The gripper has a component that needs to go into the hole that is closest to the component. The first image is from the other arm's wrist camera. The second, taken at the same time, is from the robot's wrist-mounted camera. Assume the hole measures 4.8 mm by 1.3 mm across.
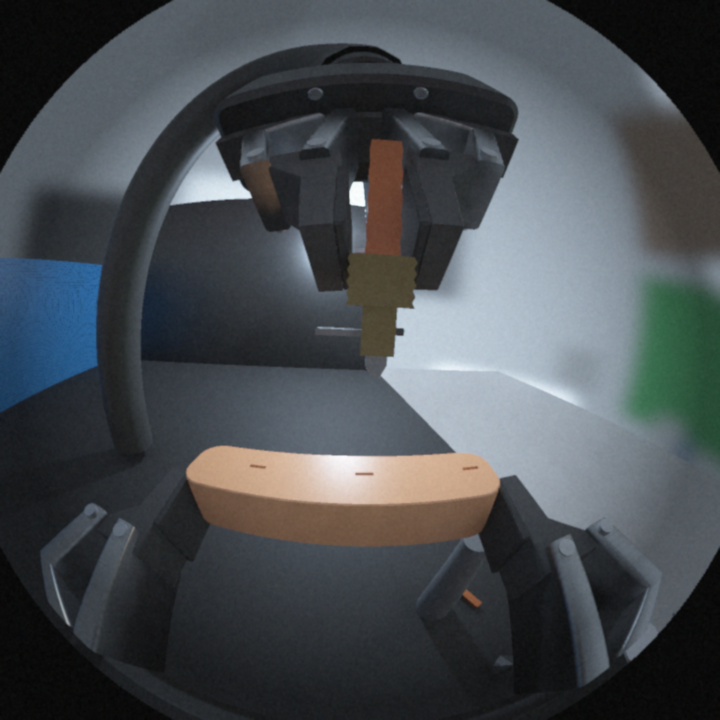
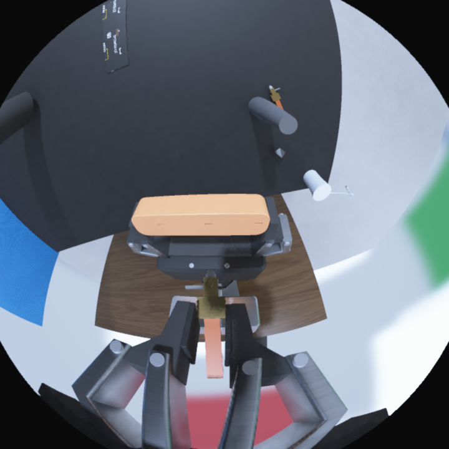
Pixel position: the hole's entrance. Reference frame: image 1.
x=364, y=473
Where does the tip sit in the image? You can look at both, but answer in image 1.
x=374, y=377
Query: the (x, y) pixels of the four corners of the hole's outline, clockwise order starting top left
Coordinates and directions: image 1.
x=354, y=472, x=373, y=472, x=373, y=475, x=354, y=475
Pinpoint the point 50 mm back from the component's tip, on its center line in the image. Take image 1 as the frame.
x=386, y=149
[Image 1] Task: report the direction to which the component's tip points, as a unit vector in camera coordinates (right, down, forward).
[-0.05, 0.98, 0.21]
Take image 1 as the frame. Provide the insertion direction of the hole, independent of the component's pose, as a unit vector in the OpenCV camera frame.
[0.00, 0.98, 0.20]
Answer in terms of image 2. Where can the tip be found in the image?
x=210, y=269
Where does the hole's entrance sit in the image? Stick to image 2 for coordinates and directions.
x=208, y=224
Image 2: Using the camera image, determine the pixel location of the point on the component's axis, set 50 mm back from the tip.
x=215, y=373
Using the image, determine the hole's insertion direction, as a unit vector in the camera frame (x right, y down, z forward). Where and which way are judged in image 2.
[-0.01, -0.78, 0.63]
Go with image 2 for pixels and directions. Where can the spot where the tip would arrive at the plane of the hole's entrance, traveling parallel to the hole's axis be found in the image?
x=212, y=227
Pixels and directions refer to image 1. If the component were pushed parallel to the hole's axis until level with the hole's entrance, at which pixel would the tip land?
x=372, y=480
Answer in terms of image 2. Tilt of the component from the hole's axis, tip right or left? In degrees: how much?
left, 3°
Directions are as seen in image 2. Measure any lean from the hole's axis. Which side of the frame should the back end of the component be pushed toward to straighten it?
Left
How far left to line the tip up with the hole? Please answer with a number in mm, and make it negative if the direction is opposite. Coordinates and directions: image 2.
2.2
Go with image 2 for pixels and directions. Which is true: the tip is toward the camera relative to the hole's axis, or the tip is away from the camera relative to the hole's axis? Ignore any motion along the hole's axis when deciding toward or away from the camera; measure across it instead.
away
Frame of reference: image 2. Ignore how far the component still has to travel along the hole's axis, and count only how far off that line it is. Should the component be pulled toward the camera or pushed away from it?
pulled
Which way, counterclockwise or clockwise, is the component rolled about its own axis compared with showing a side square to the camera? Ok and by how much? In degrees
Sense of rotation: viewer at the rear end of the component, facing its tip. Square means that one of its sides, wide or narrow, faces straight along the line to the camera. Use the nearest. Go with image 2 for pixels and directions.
Hard to tell from this view: probably between 3° clockwise and 45° counterclockwise. I'd look again from closer, or from another side.
